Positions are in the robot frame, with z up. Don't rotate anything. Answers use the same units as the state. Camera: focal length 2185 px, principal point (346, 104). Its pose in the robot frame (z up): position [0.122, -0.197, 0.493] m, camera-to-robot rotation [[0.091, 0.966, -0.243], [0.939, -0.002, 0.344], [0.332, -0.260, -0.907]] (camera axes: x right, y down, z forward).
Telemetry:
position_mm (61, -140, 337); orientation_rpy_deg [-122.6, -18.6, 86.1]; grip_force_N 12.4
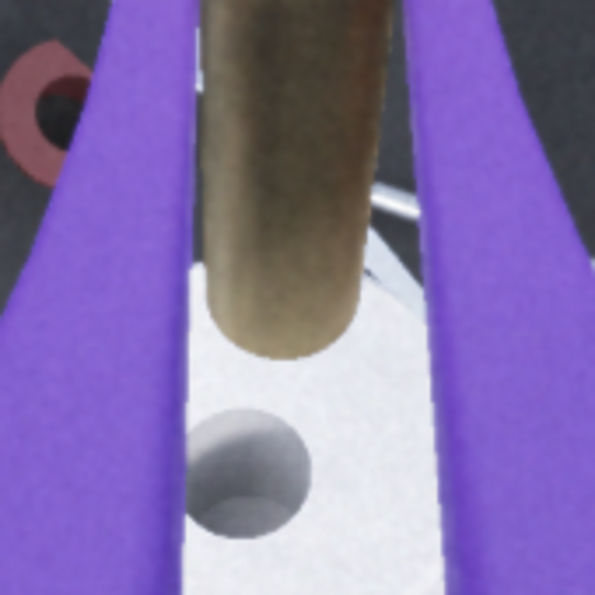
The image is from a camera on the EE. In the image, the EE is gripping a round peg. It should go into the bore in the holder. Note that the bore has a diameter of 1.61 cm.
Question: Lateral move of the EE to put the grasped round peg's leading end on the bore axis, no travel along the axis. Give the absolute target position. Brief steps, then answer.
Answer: Now at (61, -140, 337)
Move by (4, -5, 0)
x: 61 + 4 = 65
y: -140 - 5 = -145
z: 337 + 0 = 337
=> (65, -145, 337)
